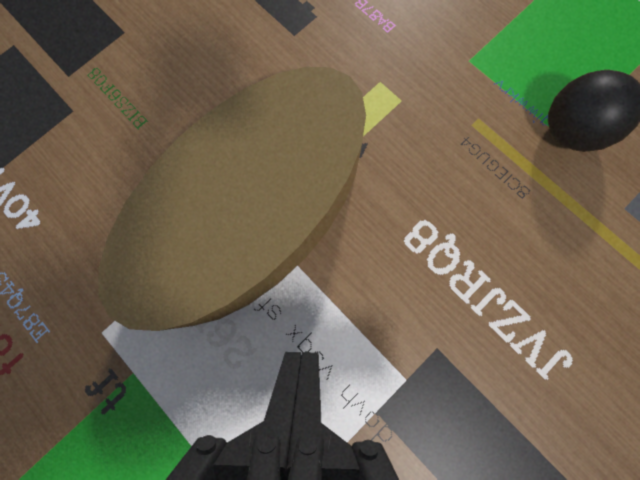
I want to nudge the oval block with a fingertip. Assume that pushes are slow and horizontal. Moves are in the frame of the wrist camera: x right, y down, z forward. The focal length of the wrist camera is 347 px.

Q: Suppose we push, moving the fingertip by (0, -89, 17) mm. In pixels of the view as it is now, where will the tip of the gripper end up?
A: (304, 143)

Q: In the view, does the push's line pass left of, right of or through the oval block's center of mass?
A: Right of it

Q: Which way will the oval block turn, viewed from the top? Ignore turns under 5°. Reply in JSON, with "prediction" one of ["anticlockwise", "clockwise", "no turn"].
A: {"prediction": "anticlockwise"}
